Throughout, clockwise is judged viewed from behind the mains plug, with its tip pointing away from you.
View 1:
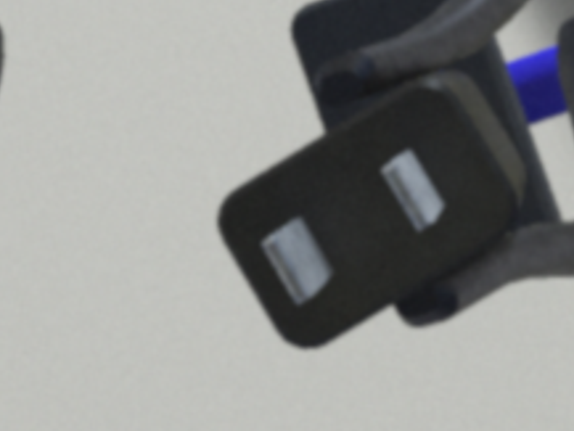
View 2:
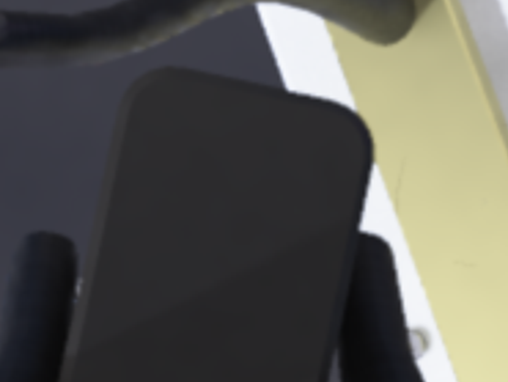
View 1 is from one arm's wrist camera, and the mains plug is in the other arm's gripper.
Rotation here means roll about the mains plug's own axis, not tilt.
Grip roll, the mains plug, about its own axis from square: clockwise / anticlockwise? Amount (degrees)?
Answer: Clockwise, 12°
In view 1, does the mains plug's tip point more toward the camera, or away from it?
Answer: Toward
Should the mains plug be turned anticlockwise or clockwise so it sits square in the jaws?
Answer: Anticlockwise
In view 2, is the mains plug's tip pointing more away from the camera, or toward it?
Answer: Away
